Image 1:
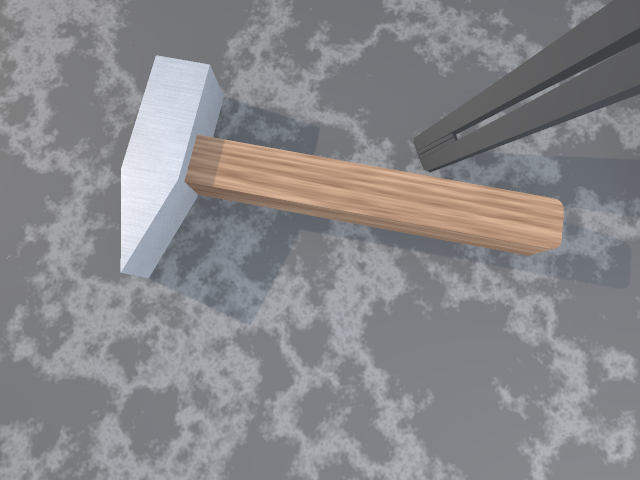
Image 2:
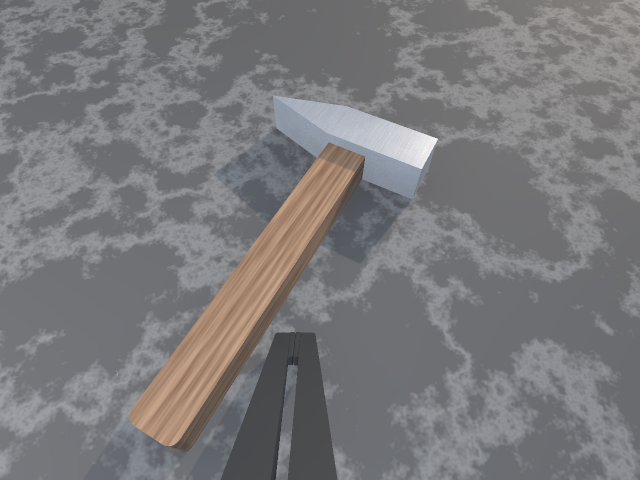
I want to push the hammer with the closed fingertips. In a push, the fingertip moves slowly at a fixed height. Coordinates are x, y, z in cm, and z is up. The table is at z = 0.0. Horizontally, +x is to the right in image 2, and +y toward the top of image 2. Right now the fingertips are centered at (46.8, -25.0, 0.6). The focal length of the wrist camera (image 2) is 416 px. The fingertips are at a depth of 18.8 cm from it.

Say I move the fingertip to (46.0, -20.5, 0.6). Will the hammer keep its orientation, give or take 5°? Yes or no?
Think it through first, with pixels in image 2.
The push goes from (295, 336) to (282, 251).
In image 2, it goes mostly up.
The center of mass is at (353, 156). Projected to the push's height, it's at (352, 164).
The push's line passes left of the center of mass.
Pushing up, left of the center of mass, turns it clockwise.
Answer: No

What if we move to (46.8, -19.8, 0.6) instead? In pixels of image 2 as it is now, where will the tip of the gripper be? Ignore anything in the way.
(298, 239)
